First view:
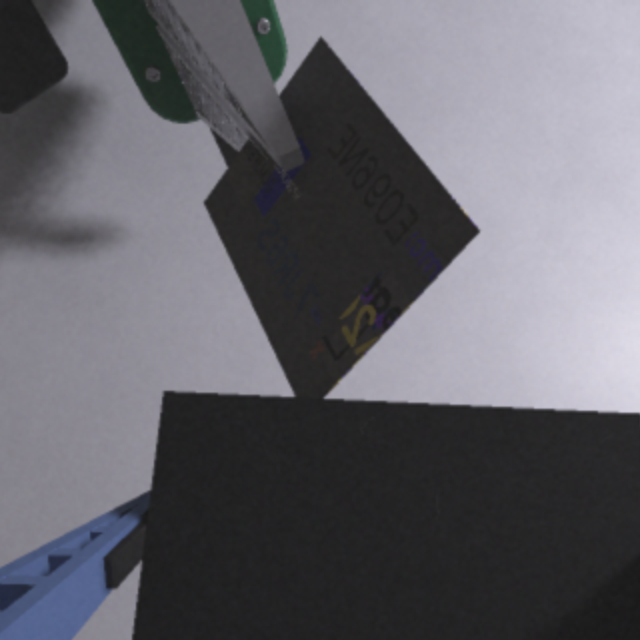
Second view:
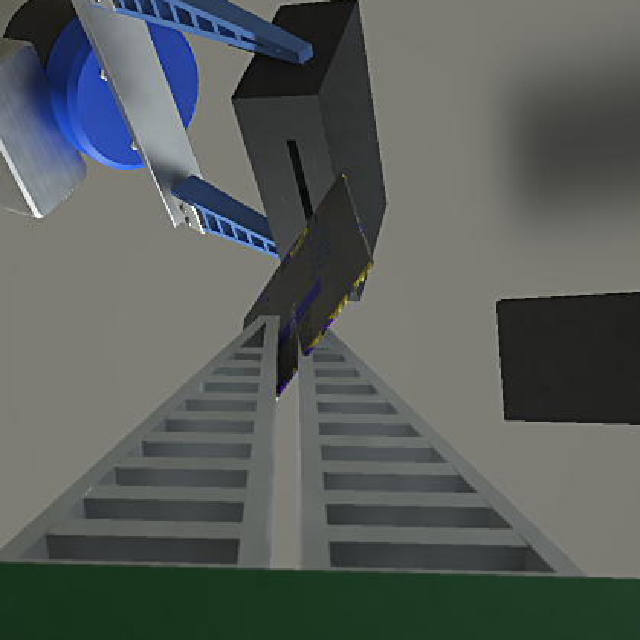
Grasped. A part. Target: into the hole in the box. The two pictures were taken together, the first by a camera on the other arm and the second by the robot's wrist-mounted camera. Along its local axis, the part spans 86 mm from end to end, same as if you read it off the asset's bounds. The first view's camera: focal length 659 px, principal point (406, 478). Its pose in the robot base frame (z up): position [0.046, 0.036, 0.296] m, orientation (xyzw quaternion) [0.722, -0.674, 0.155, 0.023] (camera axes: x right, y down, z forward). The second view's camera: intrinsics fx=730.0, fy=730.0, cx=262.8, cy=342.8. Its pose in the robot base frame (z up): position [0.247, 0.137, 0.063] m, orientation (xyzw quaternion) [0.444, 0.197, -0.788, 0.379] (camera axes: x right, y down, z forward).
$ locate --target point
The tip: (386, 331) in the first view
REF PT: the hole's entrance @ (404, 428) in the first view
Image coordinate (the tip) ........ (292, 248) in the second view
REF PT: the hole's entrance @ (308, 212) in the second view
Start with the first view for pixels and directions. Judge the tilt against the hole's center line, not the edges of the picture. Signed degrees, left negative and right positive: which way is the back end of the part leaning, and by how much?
-26°

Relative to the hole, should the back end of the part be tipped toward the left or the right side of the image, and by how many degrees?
Toward the right side, 26 degrees

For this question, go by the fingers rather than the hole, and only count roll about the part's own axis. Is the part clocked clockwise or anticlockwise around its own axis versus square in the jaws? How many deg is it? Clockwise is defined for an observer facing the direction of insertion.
Clockwise, 32 deg

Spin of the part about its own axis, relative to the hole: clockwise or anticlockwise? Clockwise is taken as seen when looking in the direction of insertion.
Clockwise

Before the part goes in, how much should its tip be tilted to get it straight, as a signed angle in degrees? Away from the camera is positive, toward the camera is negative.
+21°

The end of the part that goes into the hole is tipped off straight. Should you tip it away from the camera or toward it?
away

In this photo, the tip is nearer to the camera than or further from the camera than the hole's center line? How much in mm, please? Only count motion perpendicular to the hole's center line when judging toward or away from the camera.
Further, 1.0 mm

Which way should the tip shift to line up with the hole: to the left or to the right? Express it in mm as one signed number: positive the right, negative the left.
4.4

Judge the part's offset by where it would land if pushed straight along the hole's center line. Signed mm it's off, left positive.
4.4 mm
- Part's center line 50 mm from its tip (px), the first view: (304, 197)
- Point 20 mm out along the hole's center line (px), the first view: (407, 335)
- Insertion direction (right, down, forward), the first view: [-0.03, 0.97, -0.23]
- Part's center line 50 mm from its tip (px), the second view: (291, 308)
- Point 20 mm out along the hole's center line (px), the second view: (292, 256)
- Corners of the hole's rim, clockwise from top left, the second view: (286, 139), (295, 139), (327, 273), (319, 273)
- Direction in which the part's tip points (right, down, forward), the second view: [0.04, -0.40, 0.91]
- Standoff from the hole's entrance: 21.3 mm
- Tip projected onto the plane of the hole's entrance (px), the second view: (309, 201)
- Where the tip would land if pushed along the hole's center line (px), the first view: (382, 429)

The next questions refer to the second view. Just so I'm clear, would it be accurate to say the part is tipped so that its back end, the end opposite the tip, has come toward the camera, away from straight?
Yes
